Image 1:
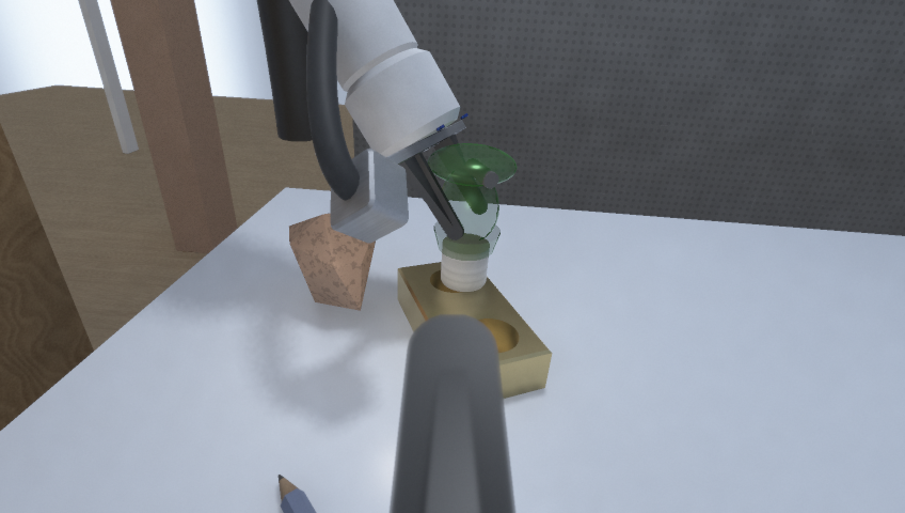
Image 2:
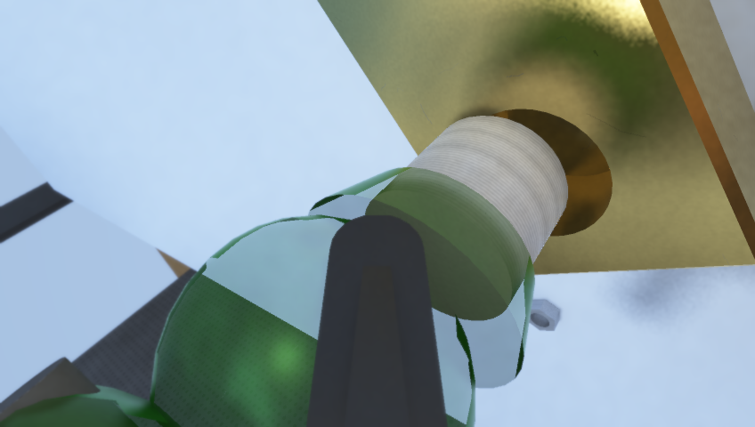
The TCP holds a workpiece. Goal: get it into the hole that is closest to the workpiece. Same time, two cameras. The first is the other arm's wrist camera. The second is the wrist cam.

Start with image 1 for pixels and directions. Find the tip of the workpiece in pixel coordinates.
[463, 280]
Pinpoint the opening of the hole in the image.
[452, 280]
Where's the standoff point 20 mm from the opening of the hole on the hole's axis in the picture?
[454, 252]
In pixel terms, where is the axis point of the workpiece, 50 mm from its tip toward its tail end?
[468, 207]
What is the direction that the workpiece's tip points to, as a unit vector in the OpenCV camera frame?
[-0.05, 0.88, 0.47]
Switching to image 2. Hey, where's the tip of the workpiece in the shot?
[497, 176]
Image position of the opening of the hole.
[529, 177]
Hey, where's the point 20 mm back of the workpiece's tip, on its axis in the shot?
[449, 236]
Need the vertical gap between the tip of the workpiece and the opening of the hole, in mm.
0.2 mm
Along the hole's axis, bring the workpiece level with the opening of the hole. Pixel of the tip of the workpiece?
[497, 175]
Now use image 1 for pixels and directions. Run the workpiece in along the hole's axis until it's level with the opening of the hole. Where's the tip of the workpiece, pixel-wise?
[463, 280]
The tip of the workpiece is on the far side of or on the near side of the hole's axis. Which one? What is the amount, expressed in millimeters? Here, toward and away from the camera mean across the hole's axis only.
Far side, 0.5 mm
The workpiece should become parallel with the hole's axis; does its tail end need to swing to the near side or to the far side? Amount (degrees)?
0°
